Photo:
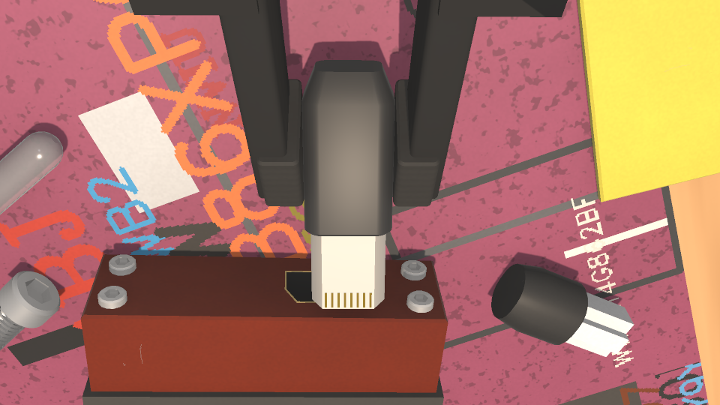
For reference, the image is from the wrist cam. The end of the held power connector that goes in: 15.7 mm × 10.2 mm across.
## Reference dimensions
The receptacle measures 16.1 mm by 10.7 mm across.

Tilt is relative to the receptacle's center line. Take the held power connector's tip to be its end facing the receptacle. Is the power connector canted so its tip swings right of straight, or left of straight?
Right
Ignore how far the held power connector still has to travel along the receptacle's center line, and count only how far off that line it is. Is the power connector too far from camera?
No
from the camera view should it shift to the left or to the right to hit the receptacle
to the left
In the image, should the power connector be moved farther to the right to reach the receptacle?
No
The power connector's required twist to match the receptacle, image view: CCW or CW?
CCW
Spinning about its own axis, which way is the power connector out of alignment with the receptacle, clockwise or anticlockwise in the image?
It's out clockwise.
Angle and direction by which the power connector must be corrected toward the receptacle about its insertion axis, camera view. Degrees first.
3.6° counterclockwise
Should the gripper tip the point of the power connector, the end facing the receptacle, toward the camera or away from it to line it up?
Away from it
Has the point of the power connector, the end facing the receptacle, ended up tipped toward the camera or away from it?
Toward the camera
